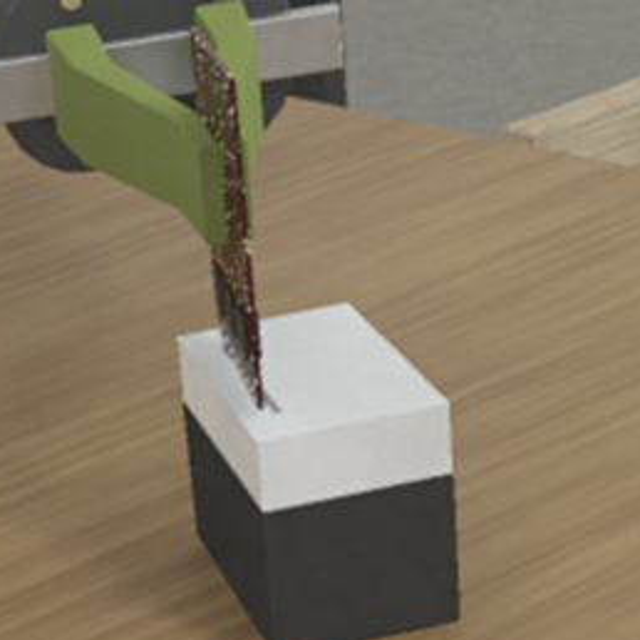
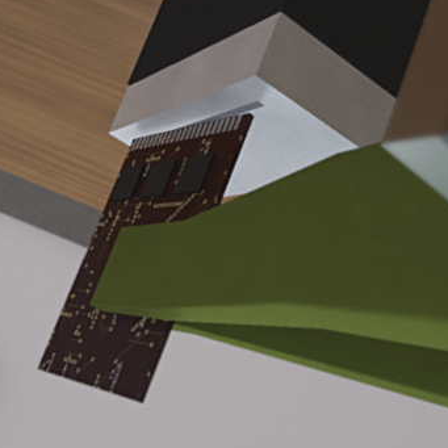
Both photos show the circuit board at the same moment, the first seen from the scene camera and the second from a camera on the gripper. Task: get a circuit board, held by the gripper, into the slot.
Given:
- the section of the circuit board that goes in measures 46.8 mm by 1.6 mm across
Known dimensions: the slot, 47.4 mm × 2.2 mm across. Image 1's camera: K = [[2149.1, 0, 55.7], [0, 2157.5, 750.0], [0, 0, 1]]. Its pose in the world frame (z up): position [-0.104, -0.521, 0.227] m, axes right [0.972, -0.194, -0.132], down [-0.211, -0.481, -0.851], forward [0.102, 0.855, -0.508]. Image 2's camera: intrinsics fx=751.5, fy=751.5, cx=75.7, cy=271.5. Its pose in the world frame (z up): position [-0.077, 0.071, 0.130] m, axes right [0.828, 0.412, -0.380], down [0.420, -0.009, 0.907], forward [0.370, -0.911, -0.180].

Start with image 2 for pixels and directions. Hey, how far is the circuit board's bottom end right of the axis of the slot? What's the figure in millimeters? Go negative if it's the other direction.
-2.6
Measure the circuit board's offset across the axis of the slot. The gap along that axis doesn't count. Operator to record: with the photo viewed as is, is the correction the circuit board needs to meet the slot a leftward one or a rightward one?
Rightward
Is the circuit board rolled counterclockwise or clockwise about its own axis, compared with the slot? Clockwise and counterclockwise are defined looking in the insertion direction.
clockwise
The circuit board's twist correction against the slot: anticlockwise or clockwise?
The twist correction is anticlockwise.
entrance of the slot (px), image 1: (248, 375)
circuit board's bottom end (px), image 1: (241, 371)
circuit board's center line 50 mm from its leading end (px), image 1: (219, 143)
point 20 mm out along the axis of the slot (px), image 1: (240, 287)
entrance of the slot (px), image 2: (200, 123)
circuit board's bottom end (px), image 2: (187, 128)
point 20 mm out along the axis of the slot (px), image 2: (172, 195)
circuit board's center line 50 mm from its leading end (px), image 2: (113, 311)
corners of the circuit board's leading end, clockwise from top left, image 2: (134, 138), (248, 112), (253, 115), (138, 141)
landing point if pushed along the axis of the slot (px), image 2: (190, 121)
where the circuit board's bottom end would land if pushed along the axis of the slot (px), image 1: (242, 380)
